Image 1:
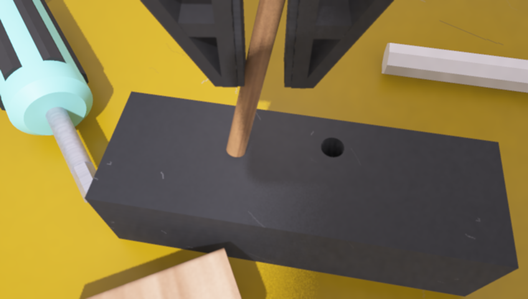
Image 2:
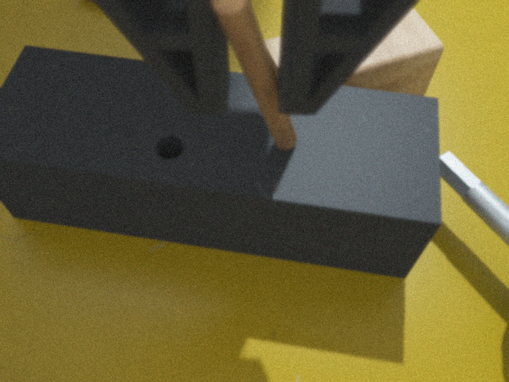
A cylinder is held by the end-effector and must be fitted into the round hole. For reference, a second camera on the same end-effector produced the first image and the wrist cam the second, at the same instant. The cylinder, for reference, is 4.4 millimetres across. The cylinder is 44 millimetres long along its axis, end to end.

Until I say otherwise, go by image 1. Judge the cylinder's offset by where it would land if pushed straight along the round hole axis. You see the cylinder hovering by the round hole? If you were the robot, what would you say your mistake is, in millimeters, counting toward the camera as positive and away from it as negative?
+3.9 mm
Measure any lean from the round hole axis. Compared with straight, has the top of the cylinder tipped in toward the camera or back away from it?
It has tipped 16.5 degrees back away from the camera.
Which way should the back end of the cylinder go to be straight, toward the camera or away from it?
Toward the camera, by 16.5°.
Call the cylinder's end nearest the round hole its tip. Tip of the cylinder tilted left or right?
Left
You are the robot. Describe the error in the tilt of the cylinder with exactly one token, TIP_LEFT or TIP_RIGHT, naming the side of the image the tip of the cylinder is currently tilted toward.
TIP_LEFT
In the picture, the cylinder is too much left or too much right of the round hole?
Too much left
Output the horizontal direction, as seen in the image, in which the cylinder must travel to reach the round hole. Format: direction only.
right
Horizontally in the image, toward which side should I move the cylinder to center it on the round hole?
The right.
